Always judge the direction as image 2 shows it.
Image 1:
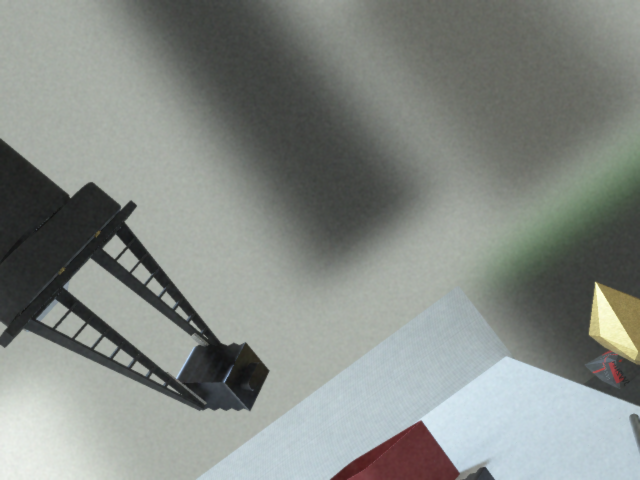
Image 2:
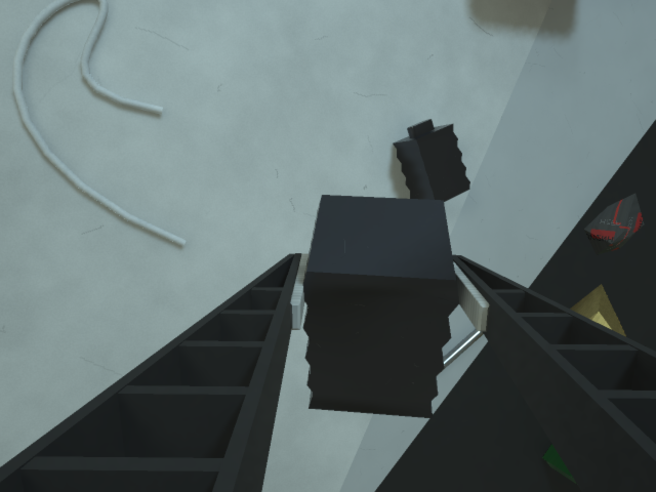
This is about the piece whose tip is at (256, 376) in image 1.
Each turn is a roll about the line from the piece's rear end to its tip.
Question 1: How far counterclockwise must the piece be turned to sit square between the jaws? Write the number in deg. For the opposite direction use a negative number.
5
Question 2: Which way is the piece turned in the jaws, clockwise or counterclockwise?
clockwise
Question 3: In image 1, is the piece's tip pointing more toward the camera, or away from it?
toward
